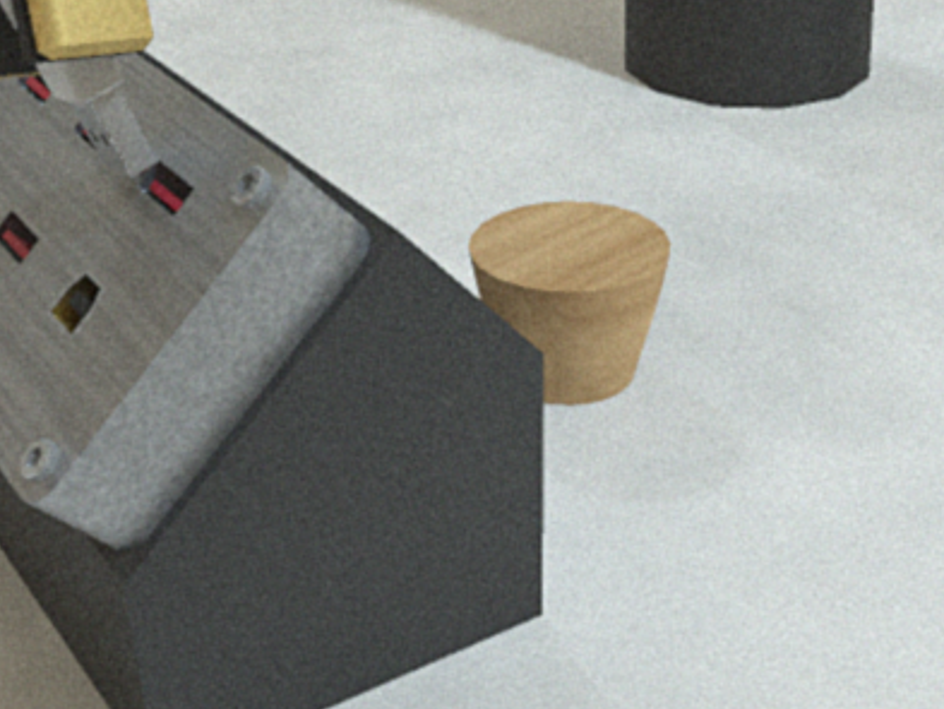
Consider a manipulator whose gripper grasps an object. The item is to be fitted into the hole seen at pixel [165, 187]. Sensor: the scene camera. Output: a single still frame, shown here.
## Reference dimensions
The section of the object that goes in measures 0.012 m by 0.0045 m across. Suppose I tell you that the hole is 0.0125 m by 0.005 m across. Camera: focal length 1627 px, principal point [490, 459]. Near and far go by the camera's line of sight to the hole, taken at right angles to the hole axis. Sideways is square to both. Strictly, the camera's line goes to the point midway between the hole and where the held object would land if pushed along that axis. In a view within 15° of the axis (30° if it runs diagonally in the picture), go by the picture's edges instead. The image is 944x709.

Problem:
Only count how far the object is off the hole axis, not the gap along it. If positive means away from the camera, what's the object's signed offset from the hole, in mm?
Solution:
+7 mm
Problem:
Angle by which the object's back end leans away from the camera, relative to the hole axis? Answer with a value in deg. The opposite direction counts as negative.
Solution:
+14.0
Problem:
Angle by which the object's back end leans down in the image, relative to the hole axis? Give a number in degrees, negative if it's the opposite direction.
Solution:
-23.8
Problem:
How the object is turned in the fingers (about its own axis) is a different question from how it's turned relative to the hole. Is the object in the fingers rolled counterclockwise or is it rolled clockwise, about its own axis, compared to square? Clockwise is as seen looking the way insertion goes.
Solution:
Clockwise
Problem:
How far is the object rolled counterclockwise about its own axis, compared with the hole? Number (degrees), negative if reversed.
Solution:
+5.0
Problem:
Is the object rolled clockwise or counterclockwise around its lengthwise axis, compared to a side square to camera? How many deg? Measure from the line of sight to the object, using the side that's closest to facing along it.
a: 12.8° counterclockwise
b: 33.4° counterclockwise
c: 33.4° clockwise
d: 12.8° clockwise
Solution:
a
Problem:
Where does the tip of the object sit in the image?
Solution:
[132, 165]
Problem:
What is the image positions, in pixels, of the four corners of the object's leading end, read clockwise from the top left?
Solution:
[106, 168], [132, 153], [159, 162], [132, 178]
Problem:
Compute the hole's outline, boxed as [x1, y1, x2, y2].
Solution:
[137, 158, 195, 217]
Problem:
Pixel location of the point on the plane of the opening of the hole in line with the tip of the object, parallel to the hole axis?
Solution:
[143, 173]
